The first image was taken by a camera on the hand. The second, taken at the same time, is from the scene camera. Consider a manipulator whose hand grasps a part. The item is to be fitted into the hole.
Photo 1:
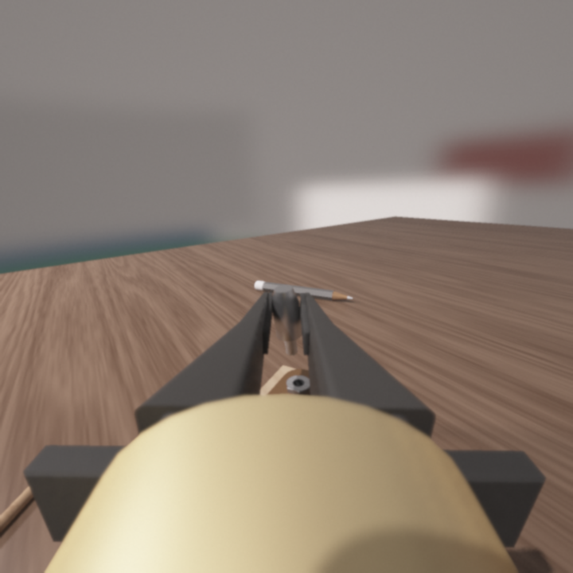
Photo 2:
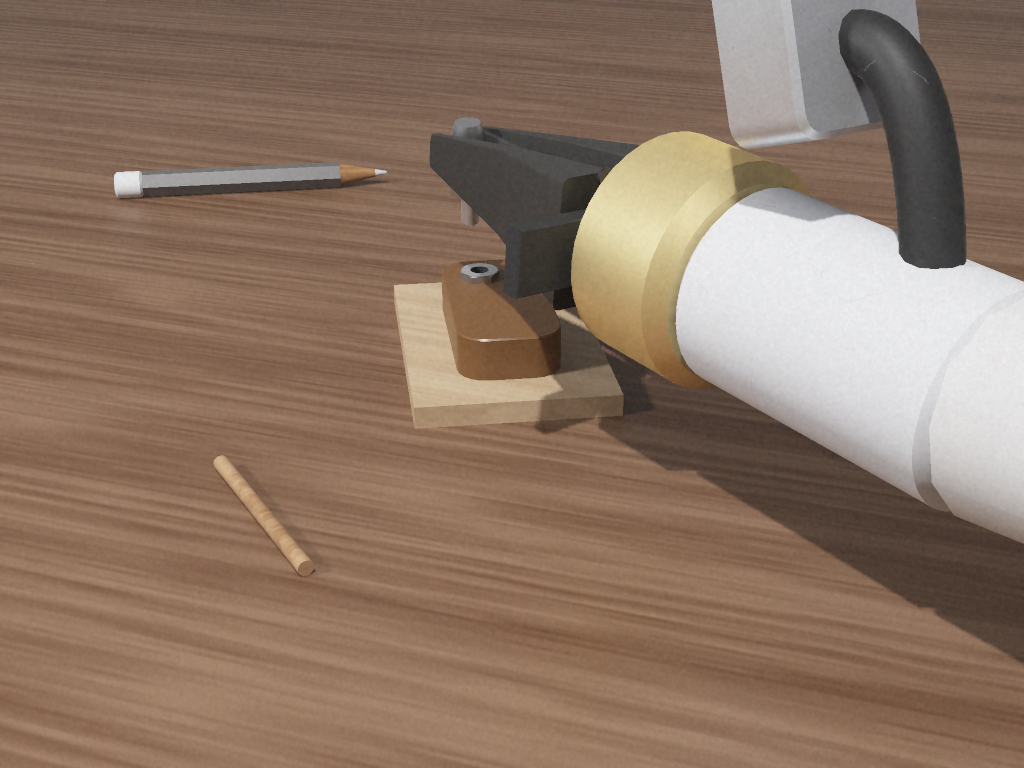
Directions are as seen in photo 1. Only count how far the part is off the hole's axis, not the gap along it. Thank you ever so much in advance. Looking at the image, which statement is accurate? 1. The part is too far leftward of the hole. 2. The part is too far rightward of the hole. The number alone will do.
1
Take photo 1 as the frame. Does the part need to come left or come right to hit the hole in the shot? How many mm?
Right, 2.6 mm
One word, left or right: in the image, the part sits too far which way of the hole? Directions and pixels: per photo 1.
left
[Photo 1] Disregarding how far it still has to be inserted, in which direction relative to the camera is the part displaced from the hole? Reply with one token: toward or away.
away
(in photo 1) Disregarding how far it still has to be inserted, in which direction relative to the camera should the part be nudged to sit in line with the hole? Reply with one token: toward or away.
toward
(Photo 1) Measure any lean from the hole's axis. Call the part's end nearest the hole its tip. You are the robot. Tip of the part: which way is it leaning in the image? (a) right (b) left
a
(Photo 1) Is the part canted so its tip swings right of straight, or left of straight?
Right
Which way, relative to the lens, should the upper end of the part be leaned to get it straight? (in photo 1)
Away from the lens
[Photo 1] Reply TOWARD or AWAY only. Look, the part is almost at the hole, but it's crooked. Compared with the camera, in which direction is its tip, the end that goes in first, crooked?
AWAY
